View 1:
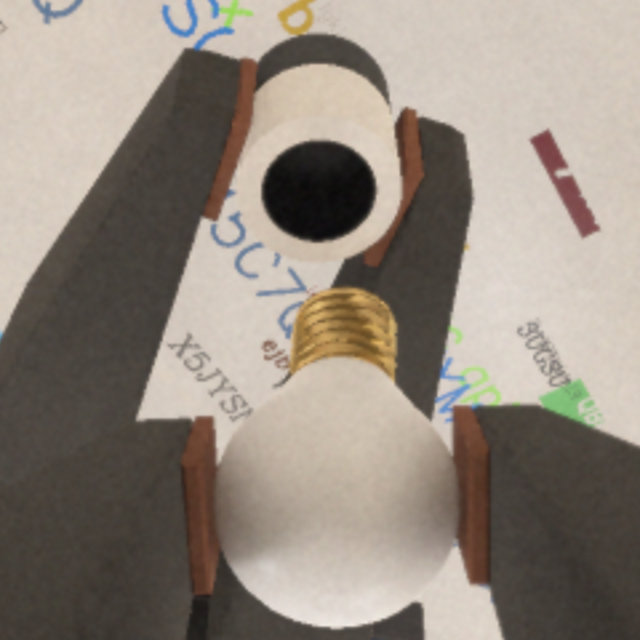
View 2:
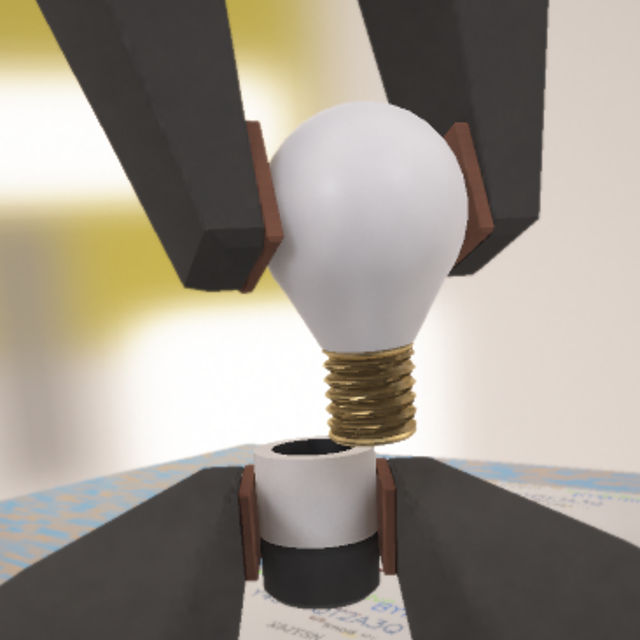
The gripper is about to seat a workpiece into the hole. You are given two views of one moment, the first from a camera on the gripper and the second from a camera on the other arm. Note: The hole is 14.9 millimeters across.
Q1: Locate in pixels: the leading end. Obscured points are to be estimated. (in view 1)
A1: x=344, y=323

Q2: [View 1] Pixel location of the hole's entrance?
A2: x=318, y=192

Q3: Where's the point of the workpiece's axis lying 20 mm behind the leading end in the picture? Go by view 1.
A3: x=339, y=432

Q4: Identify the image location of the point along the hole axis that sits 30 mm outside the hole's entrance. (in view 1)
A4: x=323, y=332

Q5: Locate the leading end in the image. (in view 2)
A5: x=372, y=433

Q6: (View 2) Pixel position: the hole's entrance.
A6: x=313, y=446

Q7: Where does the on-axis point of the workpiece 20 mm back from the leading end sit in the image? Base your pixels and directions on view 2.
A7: x=364, y=300

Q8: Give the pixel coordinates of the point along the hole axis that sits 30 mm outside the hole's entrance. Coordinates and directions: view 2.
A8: x=303, y=268

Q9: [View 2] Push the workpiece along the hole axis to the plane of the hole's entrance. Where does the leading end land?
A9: x=373, y=462

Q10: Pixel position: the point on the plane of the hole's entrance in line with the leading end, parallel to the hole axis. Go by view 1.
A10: x=343, y=304

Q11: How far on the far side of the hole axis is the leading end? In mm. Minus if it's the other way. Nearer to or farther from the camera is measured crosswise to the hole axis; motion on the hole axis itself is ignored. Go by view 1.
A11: 18

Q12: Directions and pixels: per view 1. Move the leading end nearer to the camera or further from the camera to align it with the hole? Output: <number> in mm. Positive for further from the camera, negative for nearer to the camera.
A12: -18

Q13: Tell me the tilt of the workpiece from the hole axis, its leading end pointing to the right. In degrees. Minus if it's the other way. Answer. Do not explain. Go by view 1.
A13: 4

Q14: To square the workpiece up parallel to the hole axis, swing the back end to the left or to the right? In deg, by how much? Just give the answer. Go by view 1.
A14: 4° right

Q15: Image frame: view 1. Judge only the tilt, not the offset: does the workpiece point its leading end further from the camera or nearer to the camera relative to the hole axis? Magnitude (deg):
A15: 6° nearer

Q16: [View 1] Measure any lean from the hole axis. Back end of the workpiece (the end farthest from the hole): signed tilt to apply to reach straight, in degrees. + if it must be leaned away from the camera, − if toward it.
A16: -6°
